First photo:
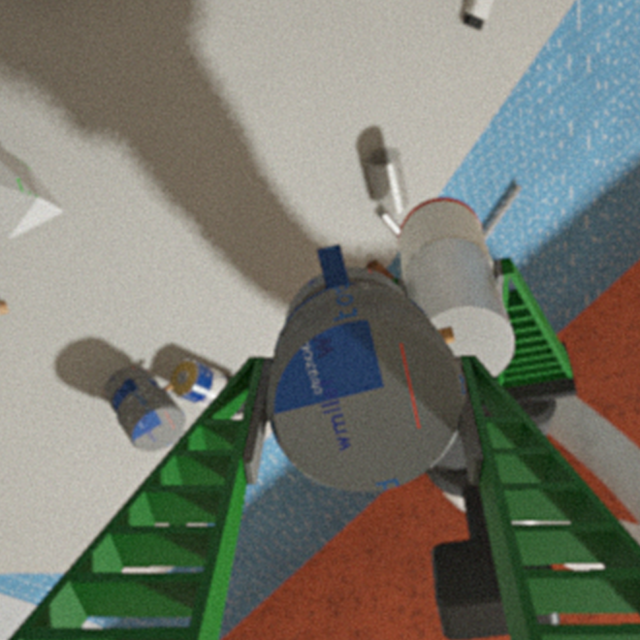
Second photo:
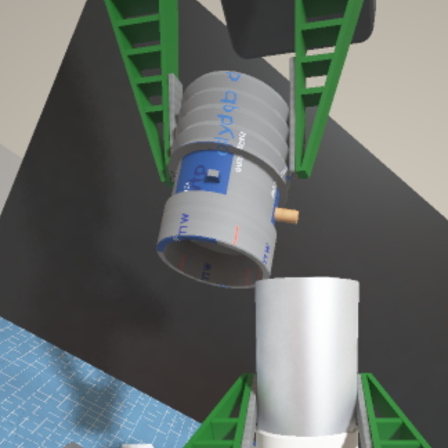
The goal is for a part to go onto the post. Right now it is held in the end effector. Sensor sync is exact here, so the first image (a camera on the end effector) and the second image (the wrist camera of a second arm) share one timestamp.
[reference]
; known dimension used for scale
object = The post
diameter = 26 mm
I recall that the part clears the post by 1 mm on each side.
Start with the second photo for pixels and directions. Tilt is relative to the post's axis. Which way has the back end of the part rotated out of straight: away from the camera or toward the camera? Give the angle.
Away from the camera, 16°
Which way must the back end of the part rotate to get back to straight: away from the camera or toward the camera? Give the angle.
Toward the camera, 16°
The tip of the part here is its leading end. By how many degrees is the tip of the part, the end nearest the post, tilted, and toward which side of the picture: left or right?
10° to the left
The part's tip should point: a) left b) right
b
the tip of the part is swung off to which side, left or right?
left
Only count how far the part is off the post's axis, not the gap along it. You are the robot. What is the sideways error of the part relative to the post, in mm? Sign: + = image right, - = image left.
-24.5 mm
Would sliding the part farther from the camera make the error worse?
Yes
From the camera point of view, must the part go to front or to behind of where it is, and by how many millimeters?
To front, 18.2 mm
